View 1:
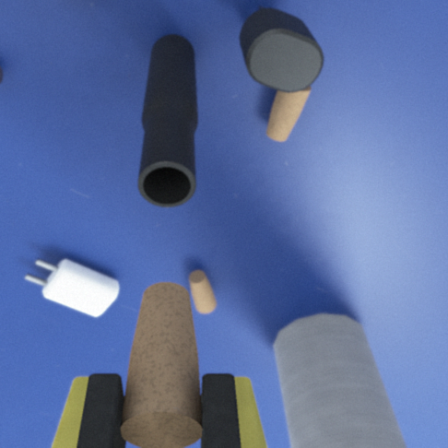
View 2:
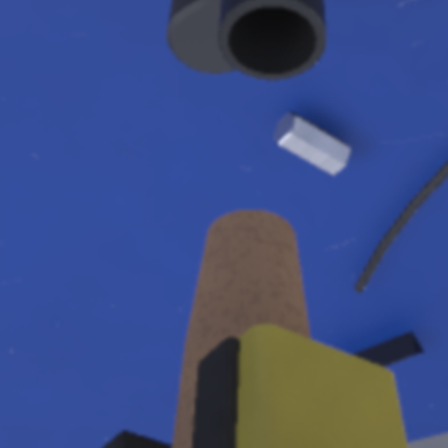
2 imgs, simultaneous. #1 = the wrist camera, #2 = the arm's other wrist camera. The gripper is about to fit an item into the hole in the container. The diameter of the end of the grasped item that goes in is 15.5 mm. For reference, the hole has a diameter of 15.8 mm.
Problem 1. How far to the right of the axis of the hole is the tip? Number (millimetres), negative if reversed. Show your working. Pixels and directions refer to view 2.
Tip at (251, 238), hole at (272, 41)
Gap along the axis ≈ 42.8 mm
Pushed straight in, it lands at (256, 38)
Its miss has a component of 15.4 px to the left
Scale that way ≈ 5.63 px/mm
Offset = 15.4 / 5.63 = 2.7 mm
=> -2.7
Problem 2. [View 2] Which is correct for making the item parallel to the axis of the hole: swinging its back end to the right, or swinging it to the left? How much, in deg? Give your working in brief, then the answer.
Tip at (251, 238)
10 mm back along its center line: (249, 303)
If it were straight, that would be at (249, 303)
The difference has a component of 0.0 px to the left
At about 7.84 px/mm, that's 0.0 / 7.84 = 0.0 mm
Its back end leans asin(0.0 / 10) = 0° that way
=> 0 deg
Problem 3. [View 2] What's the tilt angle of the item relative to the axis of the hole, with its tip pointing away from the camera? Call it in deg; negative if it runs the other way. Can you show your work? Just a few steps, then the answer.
Tip at (251, 238)
10 mm back along its center line: (249, 303)
If it were straight, that would be at (249, 303)
The difference has a component of 0.0 px further from the camera
At about 4.63 px/mm, that's 0.0 / 4.63 = 0.0 mm
Its back end leans asin(0.0 / 10) = 0° that way
=> 0
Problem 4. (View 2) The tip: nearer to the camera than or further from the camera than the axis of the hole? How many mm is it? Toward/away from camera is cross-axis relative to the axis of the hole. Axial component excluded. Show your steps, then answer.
View 2: tip at (251, 238), hole at (272, 41)
View 1: tip at (166, 297), hole at (166, 186)
Let g be the gap along the axis, d the offset away from view 2's camera, and s the offset to the right in view 2
s ≈ -2.7 mm
In view 2 it looks 27.0 mm out along the axis: 0.64 g + 0.77 d + 0.01 s = 27.0
In view 1 it looks 28.6 mm out along the axis: 0.62 g - 0.46 d - 0.63 s = 28.6
Solving: g = 42.9 mm, d = -0.6 mm
=> 0.6 mm nearer
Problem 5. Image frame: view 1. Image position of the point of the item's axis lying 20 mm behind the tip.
(163, 371)
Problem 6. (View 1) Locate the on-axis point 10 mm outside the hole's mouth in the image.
(166, 206)
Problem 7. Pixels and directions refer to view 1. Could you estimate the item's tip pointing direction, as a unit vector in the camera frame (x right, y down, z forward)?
[0.00, -0.59, 0.81]
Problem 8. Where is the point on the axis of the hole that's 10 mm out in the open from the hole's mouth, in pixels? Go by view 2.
(272, 79)
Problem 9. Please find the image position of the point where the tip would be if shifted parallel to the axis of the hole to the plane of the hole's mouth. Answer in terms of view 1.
(170, 192)
